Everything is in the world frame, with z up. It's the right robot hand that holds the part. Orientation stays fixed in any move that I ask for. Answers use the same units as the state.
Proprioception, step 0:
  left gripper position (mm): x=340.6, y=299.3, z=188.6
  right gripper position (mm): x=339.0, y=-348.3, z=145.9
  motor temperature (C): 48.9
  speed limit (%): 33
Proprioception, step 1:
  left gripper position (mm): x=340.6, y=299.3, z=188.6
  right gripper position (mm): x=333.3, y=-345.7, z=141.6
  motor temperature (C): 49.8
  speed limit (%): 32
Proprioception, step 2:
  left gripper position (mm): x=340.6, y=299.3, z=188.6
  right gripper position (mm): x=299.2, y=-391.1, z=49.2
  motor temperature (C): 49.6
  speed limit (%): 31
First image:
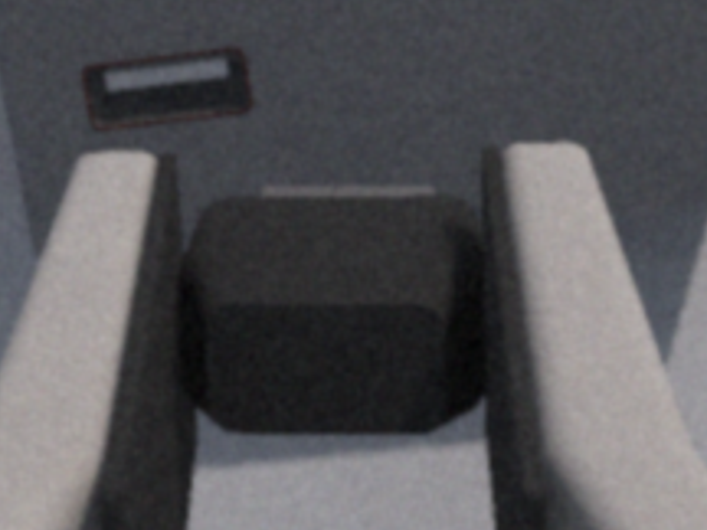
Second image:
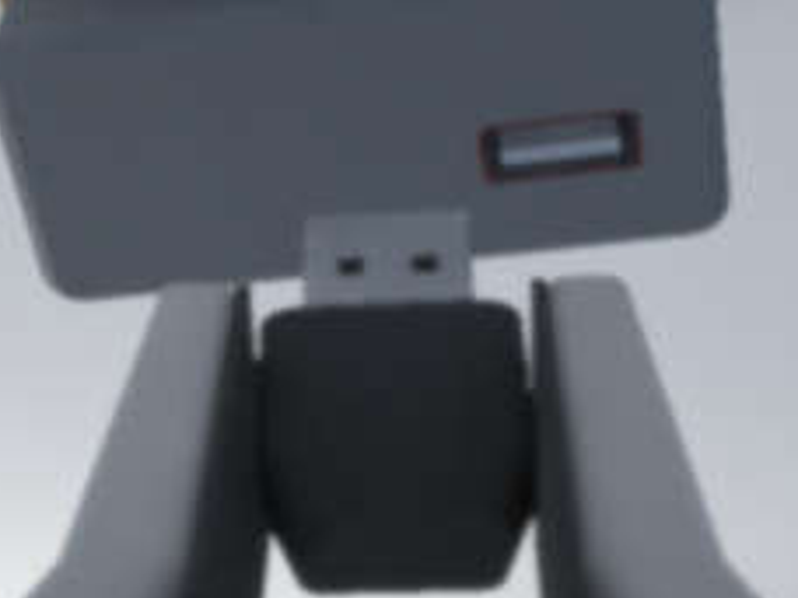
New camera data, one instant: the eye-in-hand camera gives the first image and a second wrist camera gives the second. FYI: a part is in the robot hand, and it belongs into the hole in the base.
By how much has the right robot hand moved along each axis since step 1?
x=-34.1, y=-45.4, z=-92.4

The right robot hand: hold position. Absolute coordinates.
x=299.2, y=-391.1, z=49.2
